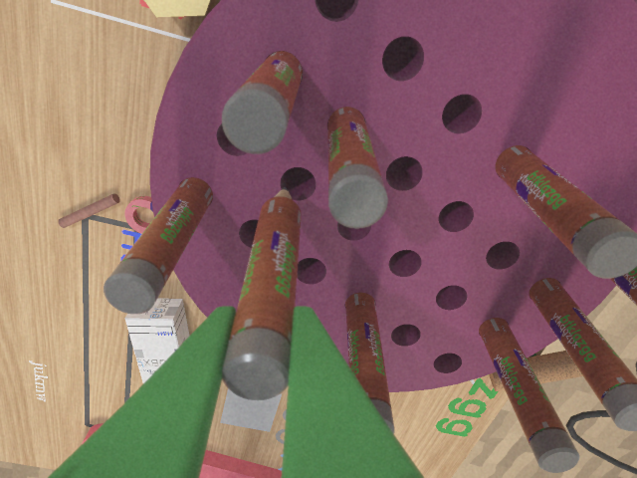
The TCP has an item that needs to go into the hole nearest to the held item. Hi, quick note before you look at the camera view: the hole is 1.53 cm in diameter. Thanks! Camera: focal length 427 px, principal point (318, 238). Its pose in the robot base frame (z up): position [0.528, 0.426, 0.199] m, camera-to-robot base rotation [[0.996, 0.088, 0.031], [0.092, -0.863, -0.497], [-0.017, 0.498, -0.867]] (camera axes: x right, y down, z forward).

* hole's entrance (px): (298, 184)
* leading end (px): (284, 188)
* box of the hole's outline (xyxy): [280, 167, 316, 200]
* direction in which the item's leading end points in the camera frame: [0.00, -0.53, 0.85]
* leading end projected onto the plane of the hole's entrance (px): (286, 180)
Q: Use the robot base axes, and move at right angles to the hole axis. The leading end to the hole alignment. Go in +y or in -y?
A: -y
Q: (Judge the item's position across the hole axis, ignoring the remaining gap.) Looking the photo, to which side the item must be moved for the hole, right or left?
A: Right
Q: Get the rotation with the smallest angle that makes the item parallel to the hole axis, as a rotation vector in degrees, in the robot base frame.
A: [-2, -1, 0]
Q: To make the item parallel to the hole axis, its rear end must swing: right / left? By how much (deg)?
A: left, 1°
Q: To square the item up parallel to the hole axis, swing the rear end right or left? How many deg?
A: left, 1°
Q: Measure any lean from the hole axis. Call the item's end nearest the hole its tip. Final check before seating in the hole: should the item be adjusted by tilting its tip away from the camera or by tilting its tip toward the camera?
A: It should be adjusted by tilting its tip 2° away from the camera.
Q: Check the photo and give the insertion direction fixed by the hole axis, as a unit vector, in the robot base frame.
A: [0.00, 0.00, -1.00]
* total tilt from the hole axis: 3°
